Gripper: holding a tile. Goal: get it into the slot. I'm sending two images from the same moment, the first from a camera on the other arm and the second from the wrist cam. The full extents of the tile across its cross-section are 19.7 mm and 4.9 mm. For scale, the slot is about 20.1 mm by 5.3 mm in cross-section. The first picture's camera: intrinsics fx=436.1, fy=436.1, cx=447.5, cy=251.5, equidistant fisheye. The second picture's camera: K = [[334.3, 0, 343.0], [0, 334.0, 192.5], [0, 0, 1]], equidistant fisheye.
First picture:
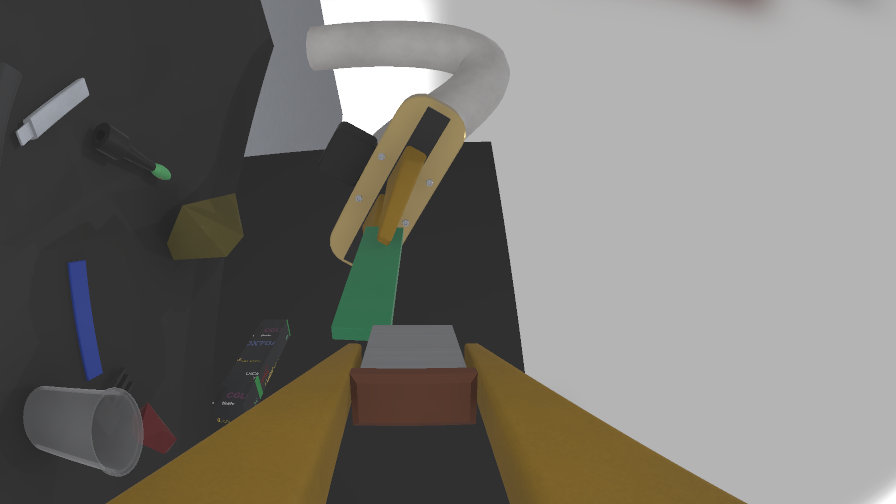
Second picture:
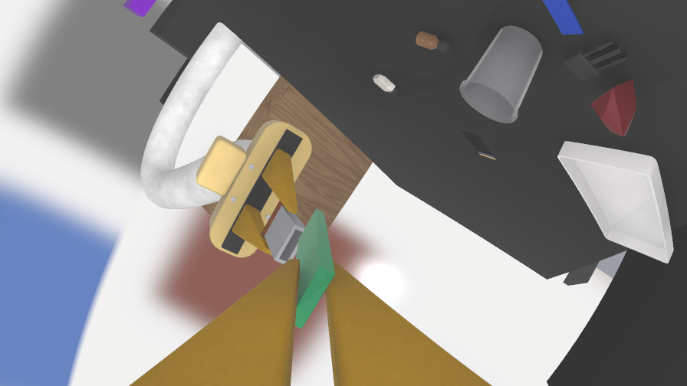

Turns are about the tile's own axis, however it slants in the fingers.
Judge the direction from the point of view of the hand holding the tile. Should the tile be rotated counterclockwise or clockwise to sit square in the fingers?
Counterclockwise

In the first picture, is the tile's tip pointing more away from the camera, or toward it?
Toward
